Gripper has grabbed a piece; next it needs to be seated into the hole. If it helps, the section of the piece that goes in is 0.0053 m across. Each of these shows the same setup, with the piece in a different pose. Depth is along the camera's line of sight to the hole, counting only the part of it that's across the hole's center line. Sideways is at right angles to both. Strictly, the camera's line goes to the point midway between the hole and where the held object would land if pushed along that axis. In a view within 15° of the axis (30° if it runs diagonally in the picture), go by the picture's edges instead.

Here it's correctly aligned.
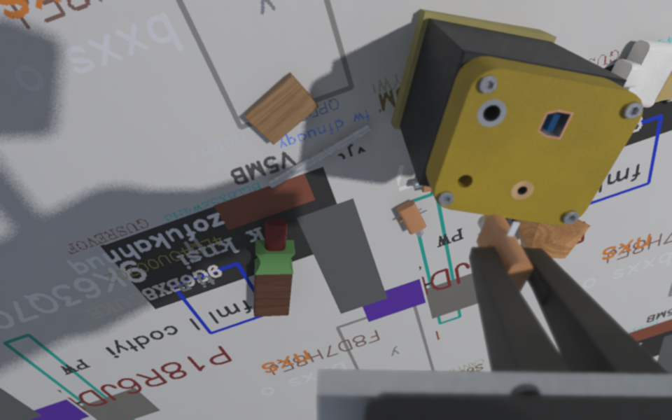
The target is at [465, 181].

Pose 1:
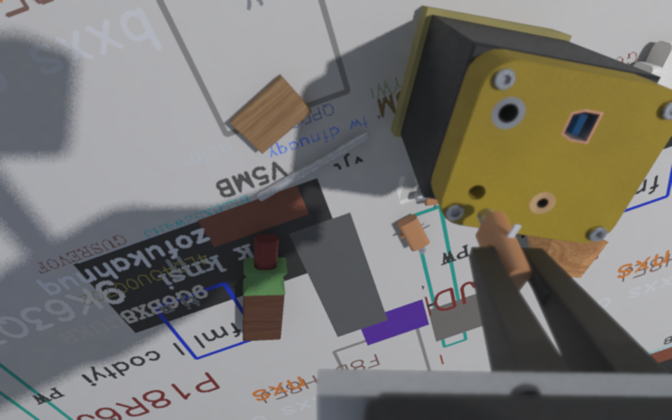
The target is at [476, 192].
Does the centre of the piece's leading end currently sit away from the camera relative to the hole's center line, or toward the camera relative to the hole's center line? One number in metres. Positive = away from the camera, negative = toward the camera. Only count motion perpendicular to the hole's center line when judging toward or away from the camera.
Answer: 0.0049
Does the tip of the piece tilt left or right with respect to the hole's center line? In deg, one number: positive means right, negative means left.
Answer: 5
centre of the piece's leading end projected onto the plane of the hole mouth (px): [480, 204]
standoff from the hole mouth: 0.0057 m

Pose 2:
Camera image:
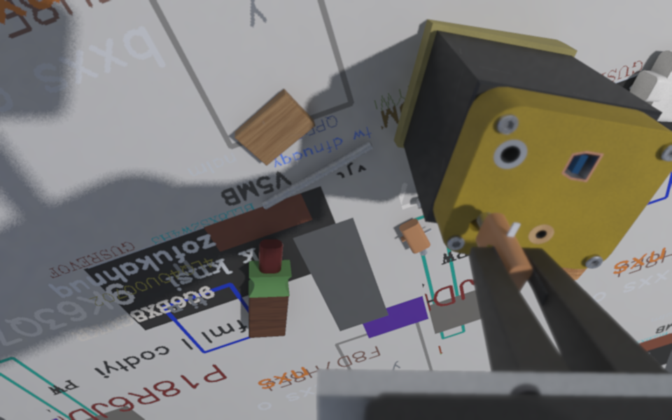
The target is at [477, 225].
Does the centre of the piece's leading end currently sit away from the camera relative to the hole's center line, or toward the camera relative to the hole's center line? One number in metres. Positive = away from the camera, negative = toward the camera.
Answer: -0.0044
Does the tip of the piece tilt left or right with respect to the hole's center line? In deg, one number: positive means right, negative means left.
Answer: 0
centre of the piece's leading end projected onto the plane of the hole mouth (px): [482, 212]
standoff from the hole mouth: 0.0031 m

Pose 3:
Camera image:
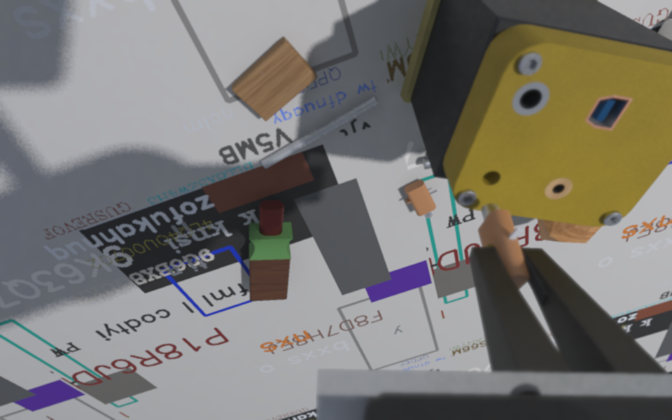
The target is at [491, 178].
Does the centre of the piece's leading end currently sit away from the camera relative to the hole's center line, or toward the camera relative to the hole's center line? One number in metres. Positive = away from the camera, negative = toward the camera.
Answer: 0.0066
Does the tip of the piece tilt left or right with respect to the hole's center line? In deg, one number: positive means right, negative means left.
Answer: 6
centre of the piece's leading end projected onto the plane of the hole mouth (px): [484, 198]
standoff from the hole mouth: 0.0054 m

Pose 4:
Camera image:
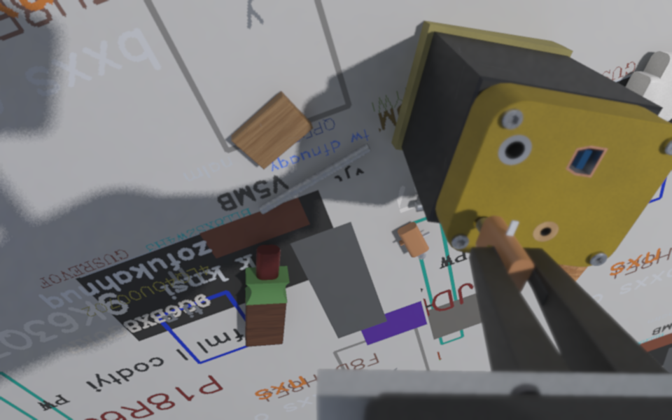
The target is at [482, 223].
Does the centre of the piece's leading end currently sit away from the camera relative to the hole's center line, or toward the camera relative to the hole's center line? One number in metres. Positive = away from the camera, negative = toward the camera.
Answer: -0.0014
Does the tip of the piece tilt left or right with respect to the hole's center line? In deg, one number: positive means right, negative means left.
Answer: -2
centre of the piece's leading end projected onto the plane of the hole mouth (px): [481, 219]
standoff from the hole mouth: 0.0024 m

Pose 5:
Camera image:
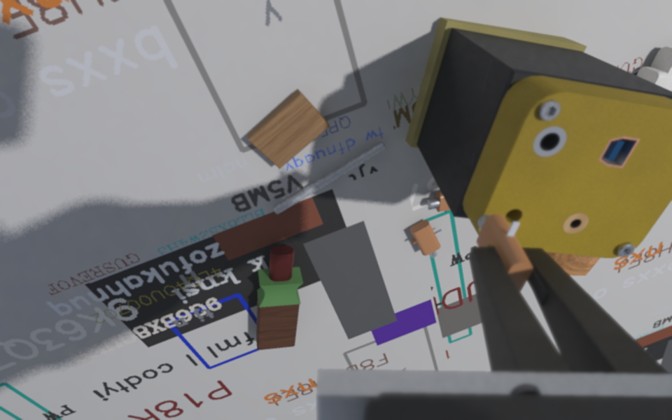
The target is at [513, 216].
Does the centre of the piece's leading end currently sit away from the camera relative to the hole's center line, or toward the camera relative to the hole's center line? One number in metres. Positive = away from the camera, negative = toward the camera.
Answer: -0.0071
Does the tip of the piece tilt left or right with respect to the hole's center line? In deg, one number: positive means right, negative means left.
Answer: 3
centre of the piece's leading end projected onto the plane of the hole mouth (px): [482, 215]
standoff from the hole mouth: 0.0031 m

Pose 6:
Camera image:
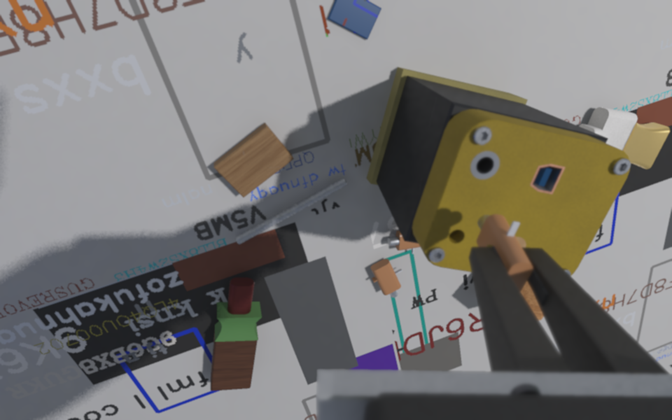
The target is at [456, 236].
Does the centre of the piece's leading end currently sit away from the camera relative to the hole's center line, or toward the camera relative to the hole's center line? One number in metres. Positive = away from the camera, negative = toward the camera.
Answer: -0.0047
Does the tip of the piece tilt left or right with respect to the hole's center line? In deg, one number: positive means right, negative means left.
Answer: 9
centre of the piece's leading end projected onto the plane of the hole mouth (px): [475, 209]
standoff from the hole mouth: 0.0090 m
